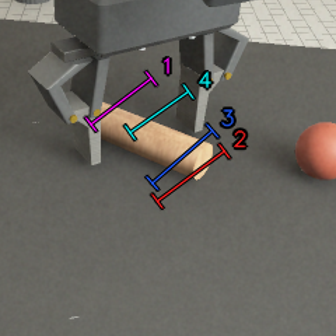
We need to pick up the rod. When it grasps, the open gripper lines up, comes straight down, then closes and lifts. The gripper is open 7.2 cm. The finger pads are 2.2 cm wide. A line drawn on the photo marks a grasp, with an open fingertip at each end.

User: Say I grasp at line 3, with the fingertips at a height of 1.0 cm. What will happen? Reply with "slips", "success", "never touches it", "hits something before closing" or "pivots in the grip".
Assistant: success
